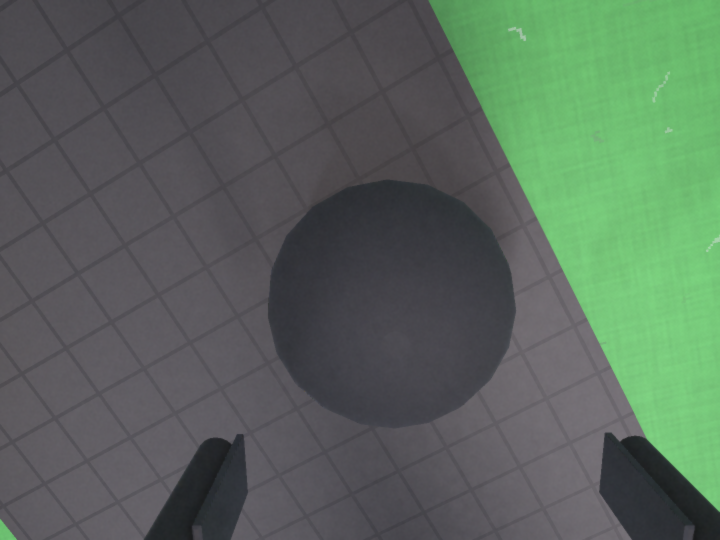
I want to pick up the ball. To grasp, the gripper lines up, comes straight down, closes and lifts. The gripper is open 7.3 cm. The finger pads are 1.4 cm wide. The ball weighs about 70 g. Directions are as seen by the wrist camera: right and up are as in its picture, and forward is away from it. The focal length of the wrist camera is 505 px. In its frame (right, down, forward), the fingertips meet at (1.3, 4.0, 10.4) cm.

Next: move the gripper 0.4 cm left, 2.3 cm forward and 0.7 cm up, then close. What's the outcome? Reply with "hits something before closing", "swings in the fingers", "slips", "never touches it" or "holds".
slips
